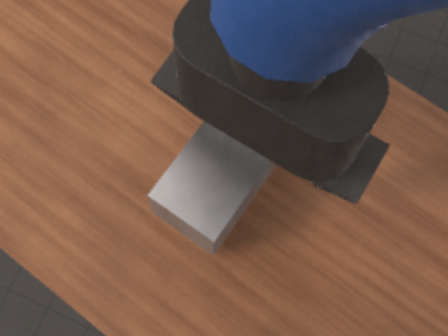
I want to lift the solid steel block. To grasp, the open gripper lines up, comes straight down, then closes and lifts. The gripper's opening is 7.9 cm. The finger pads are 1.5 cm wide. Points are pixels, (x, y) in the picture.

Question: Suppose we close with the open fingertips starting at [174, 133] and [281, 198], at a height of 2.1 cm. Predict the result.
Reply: It's held firmly, and lifts cleanly.
